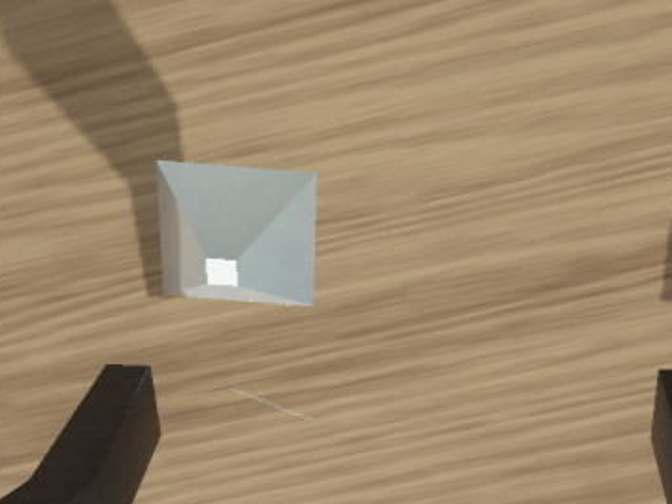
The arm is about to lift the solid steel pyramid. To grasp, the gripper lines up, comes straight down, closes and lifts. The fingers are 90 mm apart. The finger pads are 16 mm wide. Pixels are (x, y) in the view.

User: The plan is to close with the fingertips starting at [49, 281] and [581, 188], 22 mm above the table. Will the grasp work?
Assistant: No
